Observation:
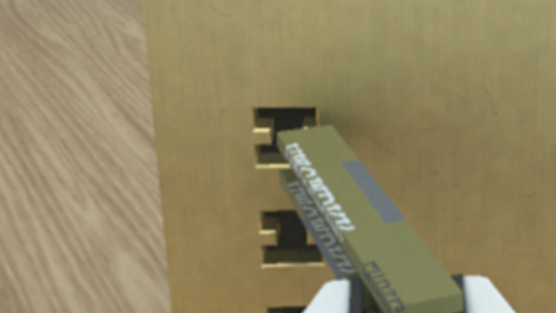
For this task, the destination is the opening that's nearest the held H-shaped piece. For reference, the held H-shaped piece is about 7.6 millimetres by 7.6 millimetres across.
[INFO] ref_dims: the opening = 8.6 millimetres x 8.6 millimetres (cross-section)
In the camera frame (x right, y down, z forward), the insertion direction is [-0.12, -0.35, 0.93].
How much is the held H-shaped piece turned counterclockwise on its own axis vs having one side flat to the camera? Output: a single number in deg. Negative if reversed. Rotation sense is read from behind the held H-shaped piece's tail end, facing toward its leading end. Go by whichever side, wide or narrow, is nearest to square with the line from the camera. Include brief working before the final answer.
Across its leading end, its midline runs from [278, 158] to [332, 150]
Square to the camera, that would run from [282, 169] to [329, 138]
So it's rolled about 28° clockwise
Final answer: -28
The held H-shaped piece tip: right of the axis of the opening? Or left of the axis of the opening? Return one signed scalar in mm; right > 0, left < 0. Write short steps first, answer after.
Leading end at [305, 154], opening at [286, 136]
Gap along the axis ≈ 4.7 mm
Pushed straight in, it lands at [308, 141]
Its miss has a component of 22.6 px right
Scale that way ≈ 7.24 px/mm
Offset = 22.6 / 7.24 = 3.1 mm
Final answer: 3.1
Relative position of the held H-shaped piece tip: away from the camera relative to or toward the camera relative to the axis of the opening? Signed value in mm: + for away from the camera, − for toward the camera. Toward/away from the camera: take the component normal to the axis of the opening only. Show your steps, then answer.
Leading end at [305, 154], opening at [286, 136]
Gap along the axis ≈ 4.7 mm
Pushed straight in, it lands at [308, 141]
Its miss has a component of 0.1 px away from the camera
Scale that way ≈ 6.6 px/mm
Offset = 0.1 / 6.6 = 0.0 mm
Final answer: 0.0
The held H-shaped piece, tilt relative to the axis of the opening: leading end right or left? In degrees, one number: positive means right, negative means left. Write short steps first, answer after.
Leading end at [305, 154]
30 mm back along its center line: [372, 251]
If it were straight, that would be at [285, 253]
The difference has a component of 84.2 px right
At about 8.86 px/mm, that's 84.2 / 8.86 = 9.5 mm
Its tail end leans asin(9.5 / 30) = 18° that way, so its leading end points left
Final answer: -18
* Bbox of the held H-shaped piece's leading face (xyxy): [277, 125, 333, 182]
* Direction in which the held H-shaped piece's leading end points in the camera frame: [-0.43, -0.35, 0.83]
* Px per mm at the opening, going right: 7.3
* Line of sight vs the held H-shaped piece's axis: 27°
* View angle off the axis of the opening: 22°
